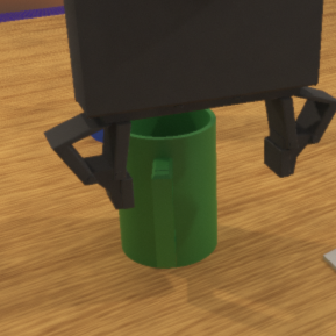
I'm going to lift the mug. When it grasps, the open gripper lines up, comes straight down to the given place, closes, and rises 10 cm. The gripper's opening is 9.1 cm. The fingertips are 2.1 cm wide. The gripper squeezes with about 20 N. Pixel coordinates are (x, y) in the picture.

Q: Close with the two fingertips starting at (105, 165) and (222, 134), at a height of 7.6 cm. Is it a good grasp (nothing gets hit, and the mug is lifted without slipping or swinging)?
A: Yes
